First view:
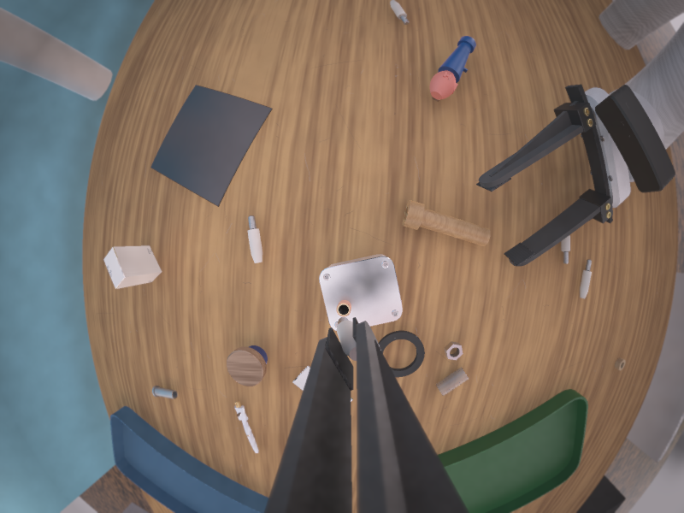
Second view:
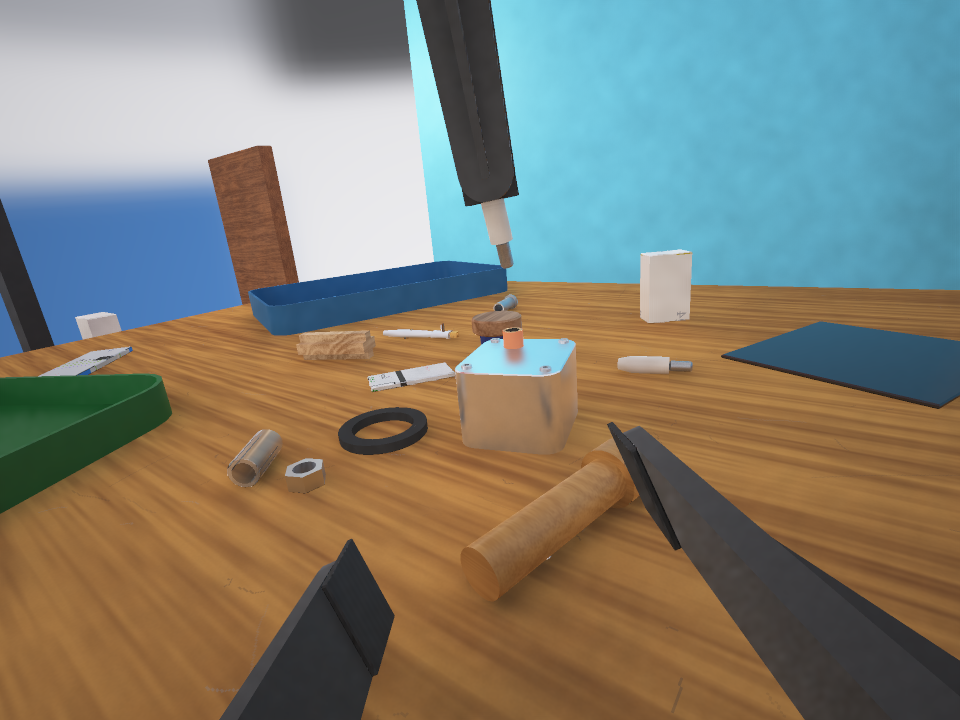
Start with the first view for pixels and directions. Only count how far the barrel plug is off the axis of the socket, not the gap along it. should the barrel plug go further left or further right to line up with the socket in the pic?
further left
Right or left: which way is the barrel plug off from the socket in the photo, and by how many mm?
Right, 2 mm
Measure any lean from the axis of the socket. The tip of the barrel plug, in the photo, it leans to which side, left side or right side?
left
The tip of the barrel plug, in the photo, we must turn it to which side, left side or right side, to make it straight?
right
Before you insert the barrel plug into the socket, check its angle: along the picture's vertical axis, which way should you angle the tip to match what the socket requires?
Down
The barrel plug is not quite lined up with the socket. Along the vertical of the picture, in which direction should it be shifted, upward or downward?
Downward
